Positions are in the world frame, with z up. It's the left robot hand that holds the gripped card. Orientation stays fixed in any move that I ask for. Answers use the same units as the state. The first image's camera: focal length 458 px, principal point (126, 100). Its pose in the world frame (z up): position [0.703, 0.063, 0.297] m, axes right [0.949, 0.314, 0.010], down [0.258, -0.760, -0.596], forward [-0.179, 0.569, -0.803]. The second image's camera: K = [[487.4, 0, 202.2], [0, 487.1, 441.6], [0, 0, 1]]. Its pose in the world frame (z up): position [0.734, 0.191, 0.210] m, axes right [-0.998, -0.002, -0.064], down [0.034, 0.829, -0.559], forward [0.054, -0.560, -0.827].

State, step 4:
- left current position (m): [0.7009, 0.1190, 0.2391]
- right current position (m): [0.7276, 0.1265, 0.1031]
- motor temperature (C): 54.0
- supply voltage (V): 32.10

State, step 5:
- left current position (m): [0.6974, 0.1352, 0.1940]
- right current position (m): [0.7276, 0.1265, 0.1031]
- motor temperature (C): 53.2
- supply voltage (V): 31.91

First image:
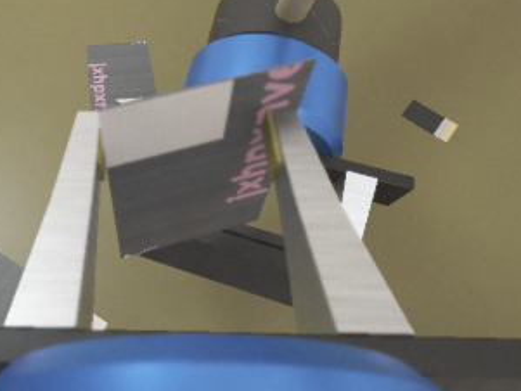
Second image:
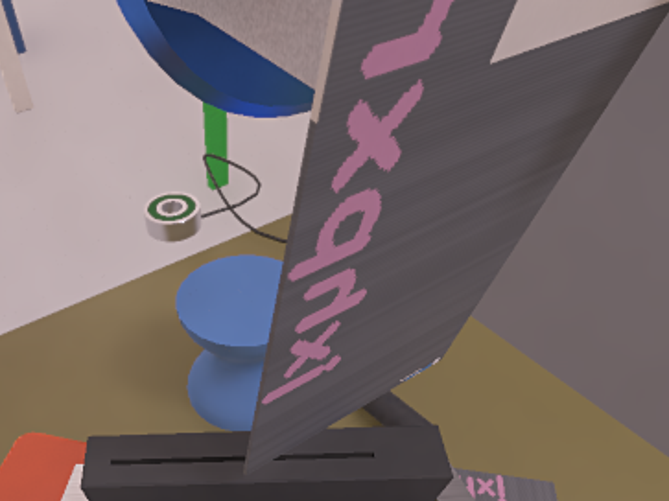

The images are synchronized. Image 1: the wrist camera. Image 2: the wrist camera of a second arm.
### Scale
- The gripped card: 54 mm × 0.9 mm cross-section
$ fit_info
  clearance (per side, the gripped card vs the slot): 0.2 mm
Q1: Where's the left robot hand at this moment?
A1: [0.6974, 0.1352, 0.1940]
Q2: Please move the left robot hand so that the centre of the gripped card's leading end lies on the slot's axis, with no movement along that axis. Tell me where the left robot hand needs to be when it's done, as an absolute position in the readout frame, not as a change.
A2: [0.7204, 0.1437, 0.1937]
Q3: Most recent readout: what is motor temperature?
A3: 53.2 C
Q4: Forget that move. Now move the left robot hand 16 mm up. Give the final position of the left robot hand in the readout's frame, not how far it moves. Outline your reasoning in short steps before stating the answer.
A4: Now at [0.6974, 0.1352, 0.1940]
Move by [0.0000, 0.0000, 0.0160]
x: 0.6974 + 0.0000 = 0.6974
y: 0.1352 + 0.0000 = 0.1352
z: 0.1940 + 0.0160 = 0.2100
Final answer: [0.6974, 0.1352, 0.2100]
